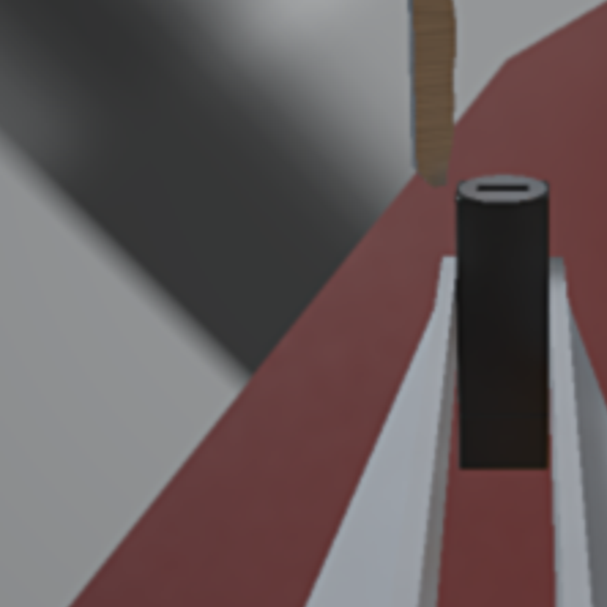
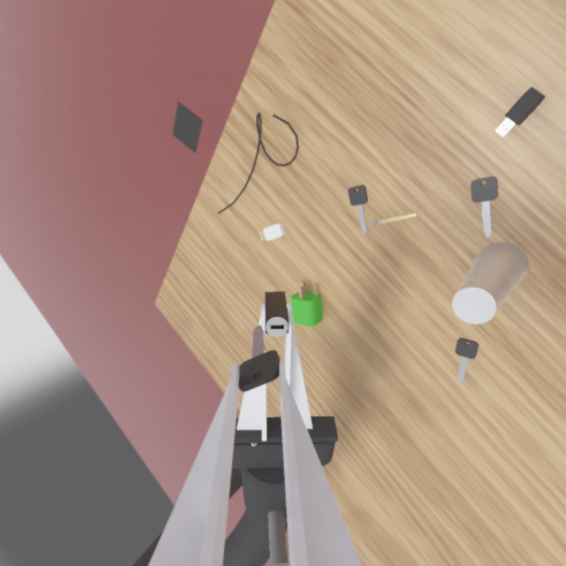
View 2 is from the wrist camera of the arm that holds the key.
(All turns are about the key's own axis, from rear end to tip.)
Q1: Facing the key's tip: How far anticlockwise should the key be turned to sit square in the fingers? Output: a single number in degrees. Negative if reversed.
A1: 25

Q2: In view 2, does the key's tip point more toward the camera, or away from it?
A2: away

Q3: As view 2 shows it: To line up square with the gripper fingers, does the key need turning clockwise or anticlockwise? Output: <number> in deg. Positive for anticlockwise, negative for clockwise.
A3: -25
